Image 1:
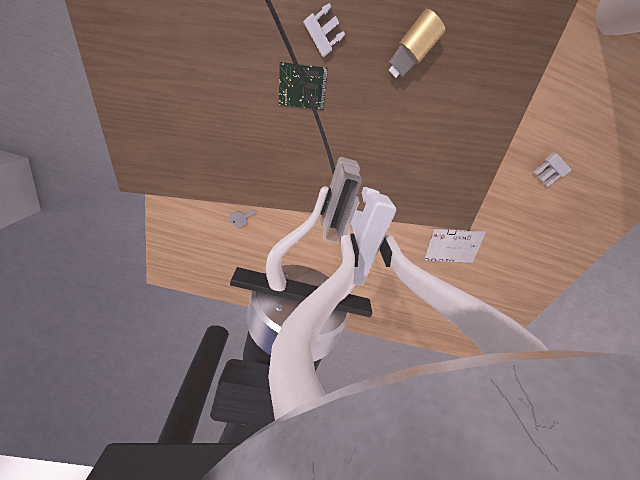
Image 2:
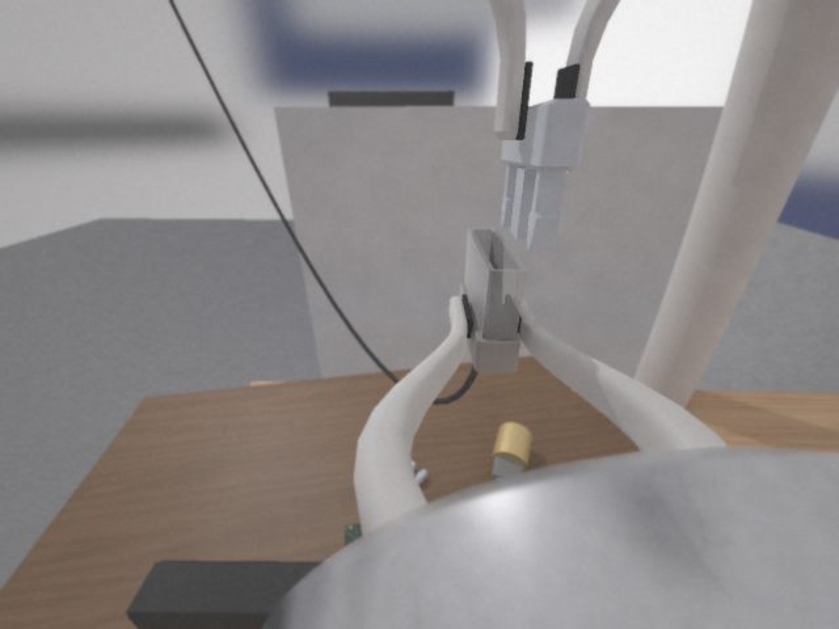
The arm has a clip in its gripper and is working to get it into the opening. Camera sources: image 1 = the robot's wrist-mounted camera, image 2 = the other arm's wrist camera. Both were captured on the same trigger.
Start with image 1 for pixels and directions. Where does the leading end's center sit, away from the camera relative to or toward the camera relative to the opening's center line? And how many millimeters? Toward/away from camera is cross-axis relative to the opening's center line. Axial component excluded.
Away, 3.8 mm
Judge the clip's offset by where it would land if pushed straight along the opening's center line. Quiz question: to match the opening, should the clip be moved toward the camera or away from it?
Toward it
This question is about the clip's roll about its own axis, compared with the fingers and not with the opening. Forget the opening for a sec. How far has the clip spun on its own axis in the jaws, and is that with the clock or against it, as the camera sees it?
15.3 degrees with the clock
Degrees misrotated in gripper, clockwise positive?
+15.3°
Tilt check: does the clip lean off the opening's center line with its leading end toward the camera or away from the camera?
Away
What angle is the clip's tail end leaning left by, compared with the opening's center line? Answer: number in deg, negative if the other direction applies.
-1.4
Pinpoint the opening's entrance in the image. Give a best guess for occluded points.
(341, 212)
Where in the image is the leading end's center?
(358, 217)
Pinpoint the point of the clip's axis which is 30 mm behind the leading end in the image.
(367, 243)
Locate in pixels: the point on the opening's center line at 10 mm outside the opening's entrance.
(342, 220)
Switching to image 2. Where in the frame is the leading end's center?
(523, 236)
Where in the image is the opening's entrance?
(492, 246)
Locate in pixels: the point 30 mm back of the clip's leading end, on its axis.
(538, 126)
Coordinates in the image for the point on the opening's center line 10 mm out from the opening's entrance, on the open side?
(496, 213)
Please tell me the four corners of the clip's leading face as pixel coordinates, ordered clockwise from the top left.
(500, 224), (519, 224), (554, 251), (529, 251)
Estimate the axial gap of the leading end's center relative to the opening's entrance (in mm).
2.8 mm
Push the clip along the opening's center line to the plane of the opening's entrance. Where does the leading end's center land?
(522, 244)
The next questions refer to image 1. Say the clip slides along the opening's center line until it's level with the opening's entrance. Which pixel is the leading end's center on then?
(358, 215)
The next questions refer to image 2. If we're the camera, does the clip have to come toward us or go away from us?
toward us
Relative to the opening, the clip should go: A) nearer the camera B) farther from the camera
A
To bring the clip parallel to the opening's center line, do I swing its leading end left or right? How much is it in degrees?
Left, 0.9 degrees
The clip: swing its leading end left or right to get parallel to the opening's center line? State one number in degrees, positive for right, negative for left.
-0.9
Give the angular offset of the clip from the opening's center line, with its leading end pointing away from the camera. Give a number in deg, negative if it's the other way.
-2.9
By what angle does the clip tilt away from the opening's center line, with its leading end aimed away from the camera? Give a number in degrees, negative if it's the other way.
-2.9
